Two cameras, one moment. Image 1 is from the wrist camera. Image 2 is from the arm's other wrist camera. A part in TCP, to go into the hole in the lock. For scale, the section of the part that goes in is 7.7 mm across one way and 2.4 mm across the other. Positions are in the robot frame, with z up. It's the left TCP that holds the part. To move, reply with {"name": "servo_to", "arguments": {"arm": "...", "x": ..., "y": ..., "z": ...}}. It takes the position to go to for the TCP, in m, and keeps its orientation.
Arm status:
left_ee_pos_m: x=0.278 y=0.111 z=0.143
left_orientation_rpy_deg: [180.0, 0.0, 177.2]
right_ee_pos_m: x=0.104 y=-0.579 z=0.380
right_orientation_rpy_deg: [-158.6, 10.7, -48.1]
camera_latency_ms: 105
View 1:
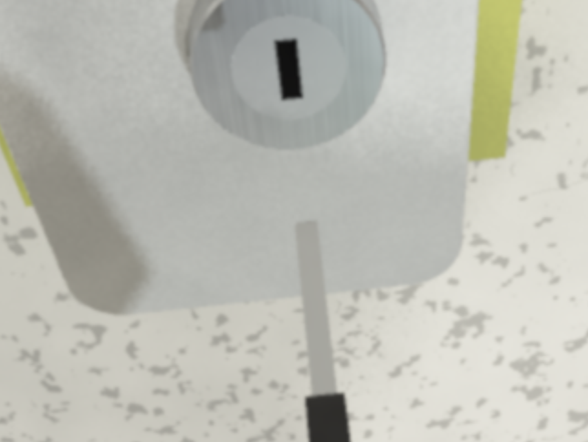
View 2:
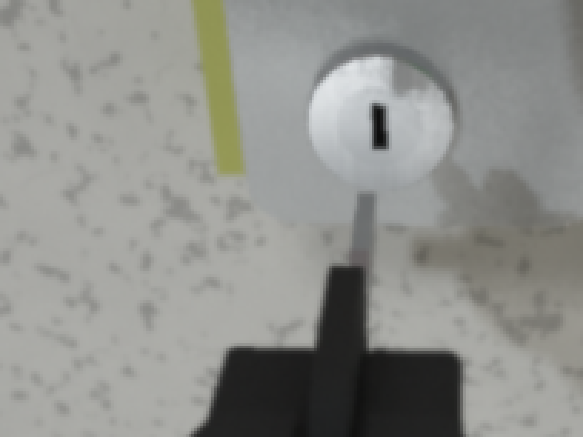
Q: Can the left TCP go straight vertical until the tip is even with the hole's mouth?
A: {"name": "servo_to", "arguments": {"arm": "left", "x": 0.278, "y": 0.111, "z": 0.118}}

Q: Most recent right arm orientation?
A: [-158.6, 10.7, -48.1]
